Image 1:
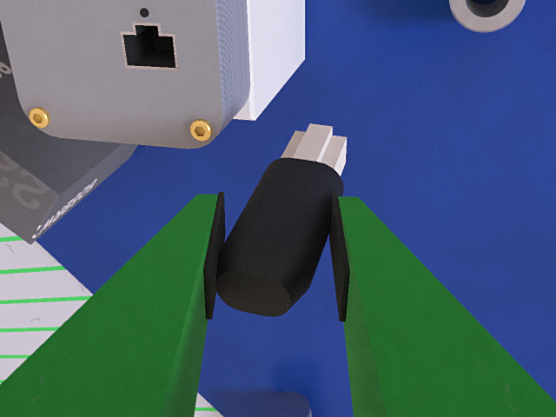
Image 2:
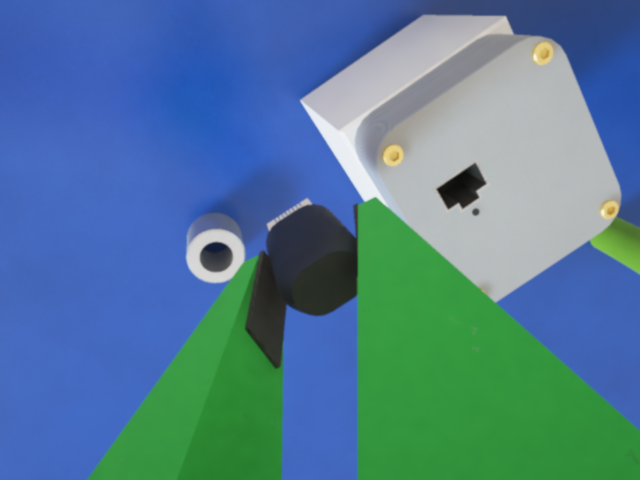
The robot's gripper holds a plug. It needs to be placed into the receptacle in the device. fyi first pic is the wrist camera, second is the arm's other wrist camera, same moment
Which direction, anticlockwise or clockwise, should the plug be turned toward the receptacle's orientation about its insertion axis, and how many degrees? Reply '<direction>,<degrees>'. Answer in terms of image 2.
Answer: anticlockwise,2
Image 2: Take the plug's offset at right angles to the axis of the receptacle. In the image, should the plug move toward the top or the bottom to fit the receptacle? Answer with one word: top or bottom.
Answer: top
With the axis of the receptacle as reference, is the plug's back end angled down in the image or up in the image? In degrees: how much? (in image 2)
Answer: up, 7°
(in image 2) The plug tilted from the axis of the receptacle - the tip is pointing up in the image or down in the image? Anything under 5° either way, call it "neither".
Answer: down
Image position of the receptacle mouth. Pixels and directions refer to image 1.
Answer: (149, 51)
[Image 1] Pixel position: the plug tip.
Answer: (320, 146)
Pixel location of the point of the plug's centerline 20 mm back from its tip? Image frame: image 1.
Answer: (297, 196)
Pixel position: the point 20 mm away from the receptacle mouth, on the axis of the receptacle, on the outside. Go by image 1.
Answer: (106, 76)
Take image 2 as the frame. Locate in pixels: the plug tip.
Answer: (294, 222)
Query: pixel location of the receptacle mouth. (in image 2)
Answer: (461, 186)
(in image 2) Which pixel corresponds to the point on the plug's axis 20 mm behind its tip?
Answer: (305, 241)
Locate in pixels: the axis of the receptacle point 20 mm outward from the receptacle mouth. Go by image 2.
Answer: (498, 210)
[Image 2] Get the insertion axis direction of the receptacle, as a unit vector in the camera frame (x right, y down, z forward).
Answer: [-0.20, -0.35, 0.91]
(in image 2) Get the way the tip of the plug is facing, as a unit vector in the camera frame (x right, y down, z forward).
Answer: [-0.16, -0.24, 0.96]
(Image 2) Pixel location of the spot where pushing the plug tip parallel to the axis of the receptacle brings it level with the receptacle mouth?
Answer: (292, 218)
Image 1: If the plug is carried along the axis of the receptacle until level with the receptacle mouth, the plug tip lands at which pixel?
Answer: (323, 141)
